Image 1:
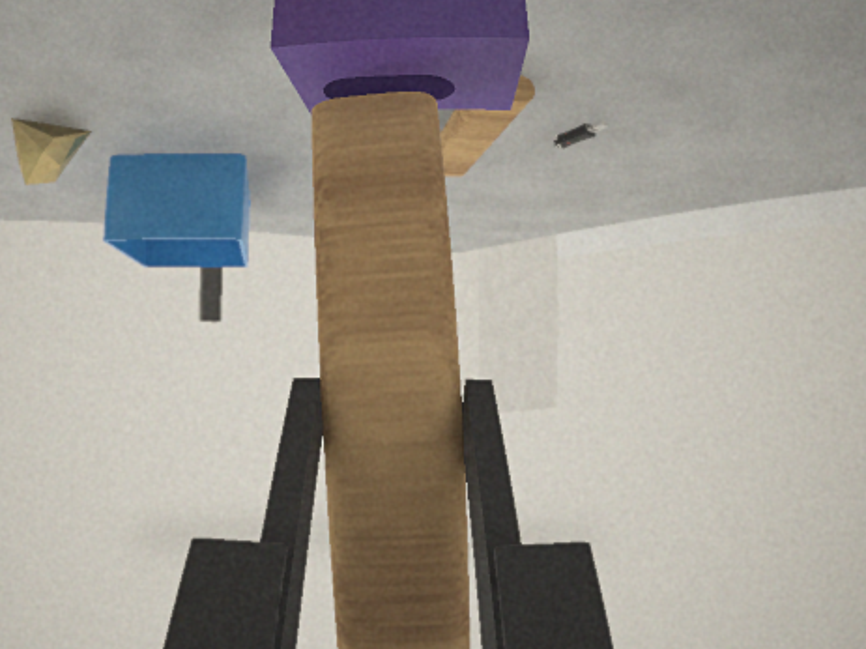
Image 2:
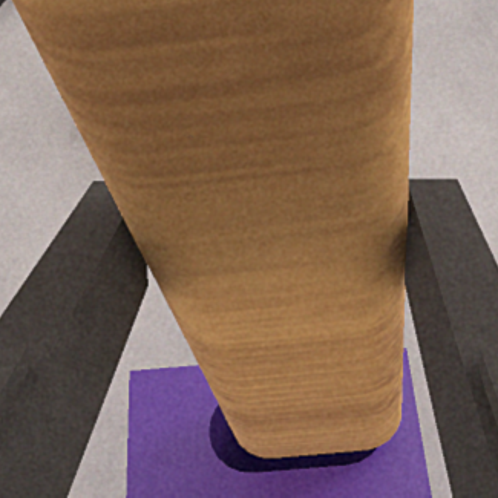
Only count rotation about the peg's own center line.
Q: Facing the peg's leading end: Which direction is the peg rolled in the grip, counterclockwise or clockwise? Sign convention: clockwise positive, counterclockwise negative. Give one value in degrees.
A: 4
